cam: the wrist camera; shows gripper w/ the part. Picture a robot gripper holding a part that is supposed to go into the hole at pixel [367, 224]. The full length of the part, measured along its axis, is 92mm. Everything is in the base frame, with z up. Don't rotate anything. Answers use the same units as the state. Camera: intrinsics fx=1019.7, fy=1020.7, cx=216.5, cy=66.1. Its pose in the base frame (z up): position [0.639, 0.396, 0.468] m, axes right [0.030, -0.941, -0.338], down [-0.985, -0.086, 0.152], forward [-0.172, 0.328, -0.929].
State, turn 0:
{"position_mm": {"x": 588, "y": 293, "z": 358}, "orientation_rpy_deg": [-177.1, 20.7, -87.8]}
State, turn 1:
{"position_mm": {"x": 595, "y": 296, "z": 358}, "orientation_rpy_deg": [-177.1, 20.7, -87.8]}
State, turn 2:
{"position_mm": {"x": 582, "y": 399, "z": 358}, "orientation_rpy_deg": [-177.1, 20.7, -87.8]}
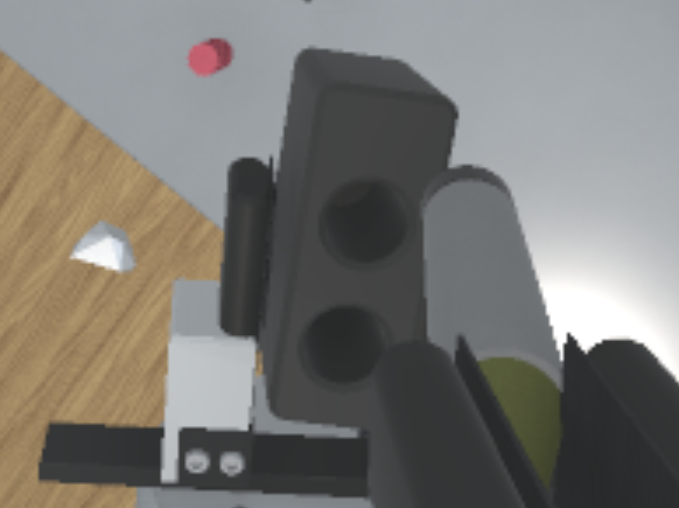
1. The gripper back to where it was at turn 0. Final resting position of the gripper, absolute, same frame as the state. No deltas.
{"x": 588, "y": 293, "z": 358}

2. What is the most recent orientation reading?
[-177.1, 20.7, -87.8]
